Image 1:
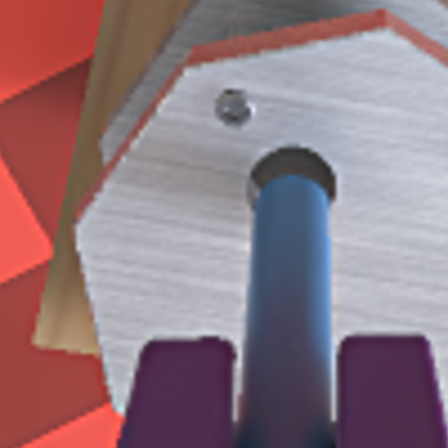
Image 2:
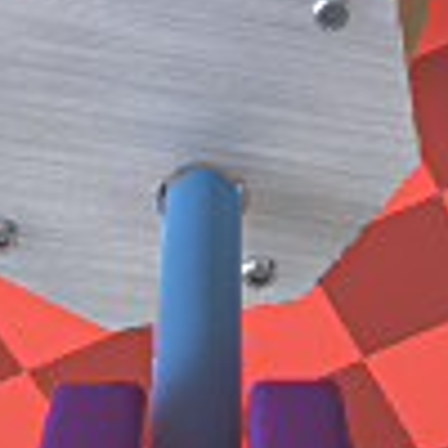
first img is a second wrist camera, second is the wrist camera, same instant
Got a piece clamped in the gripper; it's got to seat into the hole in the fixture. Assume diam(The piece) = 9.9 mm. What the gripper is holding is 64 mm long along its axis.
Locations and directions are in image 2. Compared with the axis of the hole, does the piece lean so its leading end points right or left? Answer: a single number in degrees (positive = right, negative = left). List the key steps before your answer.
Leading end at (202, 200)
30 mm back along its center line: (197, 399)
If it were straight, that would be at (197, 399)
The difference has a component of 0.0 px left
At about 9.41 px/mm, that's 0.0 / 9.41 = 0.0 mm
Its back end leans asin(0.0 / 30) = 0° that way
=> 0

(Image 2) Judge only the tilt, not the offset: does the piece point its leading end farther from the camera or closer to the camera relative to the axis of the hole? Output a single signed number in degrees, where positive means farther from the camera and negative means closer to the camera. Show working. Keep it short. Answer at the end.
Leading end at (202, 200)
30 mm back along its center line: (197, 399)
If it were straight, that would be at (197, 399)
The difference has a component of 0.0 px closer to the camera
At about 7.24 px/mm, that's 0.0 / 7.24 = 0.0 mm
Its back end leans asin(0.0 / 30) = 0° that way
=> 0

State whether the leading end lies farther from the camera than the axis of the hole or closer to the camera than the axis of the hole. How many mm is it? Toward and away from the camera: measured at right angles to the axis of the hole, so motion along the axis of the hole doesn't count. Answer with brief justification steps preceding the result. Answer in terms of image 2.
Image 2: leading end at (202, 200), hole at (203, 199)
Image 1: leading end at (291, 211), hole at (291, 188)
Let g be the gap along the axis, d the offset away from image 2's camera, and s the offset to the right in image 2
s ≈ -0.1 mm
In image 2 it looks 0.2 mm out along the axis: 0.65 g + 0.76 d = 0.2
In image 1 it looks 2.7 mm out along the axis: 0.51 g - 0.86 d = 2.7
Solving: g = 2.3 mm, d = -1.7 mm
=> Closer, 1.7 mm

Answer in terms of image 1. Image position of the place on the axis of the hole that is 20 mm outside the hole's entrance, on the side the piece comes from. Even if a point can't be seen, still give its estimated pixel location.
(288, 283)

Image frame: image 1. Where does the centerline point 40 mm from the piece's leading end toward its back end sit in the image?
(285, 440)

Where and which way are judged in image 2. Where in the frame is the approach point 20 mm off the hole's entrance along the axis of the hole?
(200, 321)

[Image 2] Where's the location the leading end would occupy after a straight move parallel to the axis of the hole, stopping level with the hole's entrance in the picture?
(203, 188)

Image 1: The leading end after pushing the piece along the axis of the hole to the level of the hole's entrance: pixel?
(291, 201)
